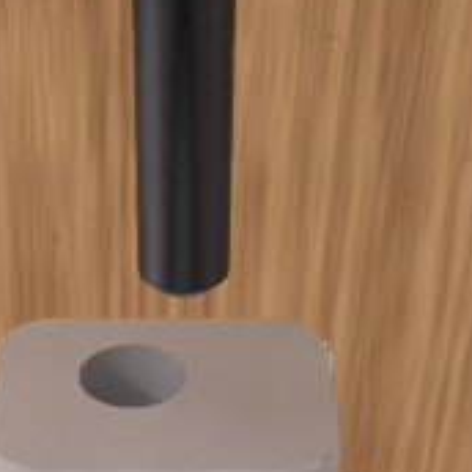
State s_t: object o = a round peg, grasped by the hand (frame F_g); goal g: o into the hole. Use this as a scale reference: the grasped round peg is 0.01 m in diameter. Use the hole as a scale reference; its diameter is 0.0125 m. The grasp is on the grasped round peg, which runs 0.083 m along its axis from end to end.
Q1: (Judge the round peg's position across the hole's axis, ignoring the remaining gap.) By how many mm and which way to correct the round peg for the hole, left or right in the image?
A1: 5.8 mm left
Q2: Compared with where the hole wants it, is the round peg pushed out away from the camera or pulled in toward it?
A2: Pulled in
